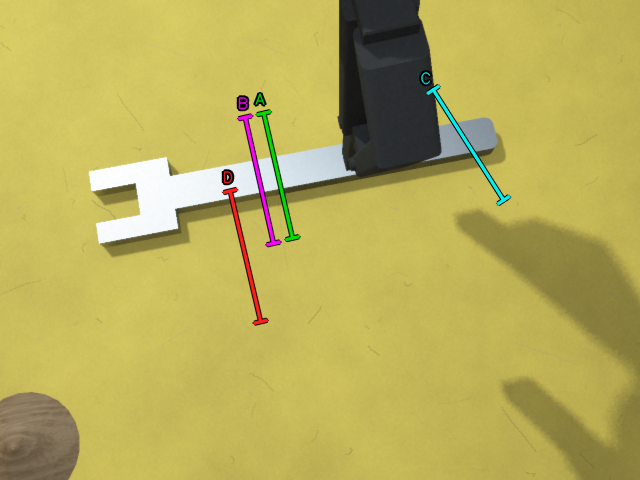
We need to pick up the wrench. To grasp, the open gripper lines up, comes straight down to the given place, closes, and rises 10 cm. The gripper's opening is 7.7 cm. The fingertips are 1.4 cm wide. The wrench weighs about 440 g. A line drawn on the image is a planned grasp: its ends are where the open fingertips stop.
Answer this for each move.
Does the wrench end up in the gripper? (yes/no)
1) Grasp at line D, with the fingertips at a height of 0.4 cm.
no
